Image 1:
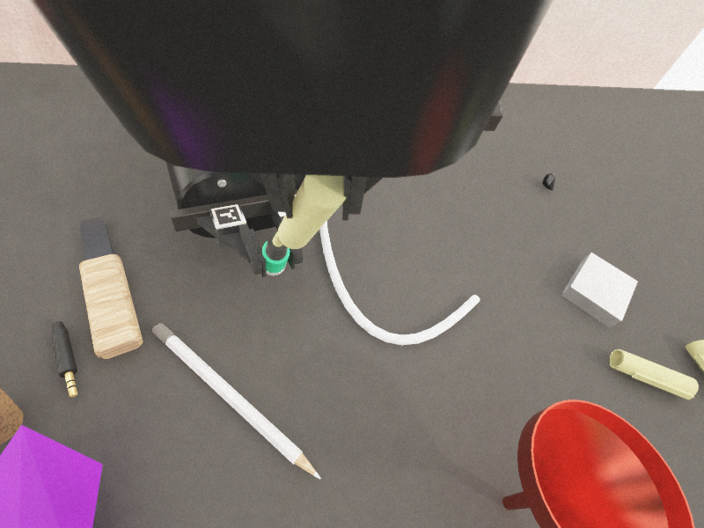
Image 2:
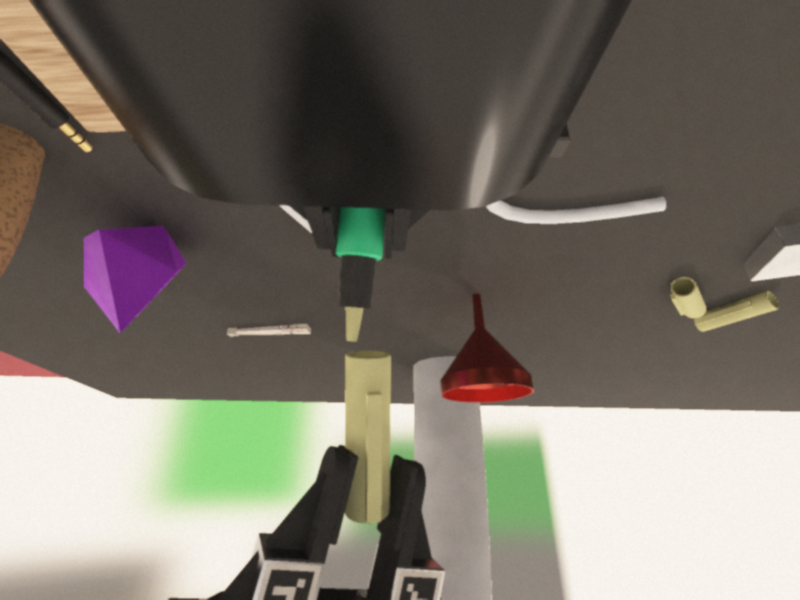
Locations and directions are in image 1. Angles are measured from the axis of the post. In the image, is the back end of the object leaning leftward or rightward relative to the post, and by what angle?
Rightward, 5.6°
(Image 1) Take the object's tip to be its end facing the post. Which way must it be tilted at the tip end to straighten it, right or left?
right
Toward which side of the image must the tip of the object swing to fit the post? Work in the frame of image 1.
Right
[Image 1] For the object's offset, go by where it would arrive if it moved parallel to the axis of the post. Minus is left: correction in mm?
-6.2 mm
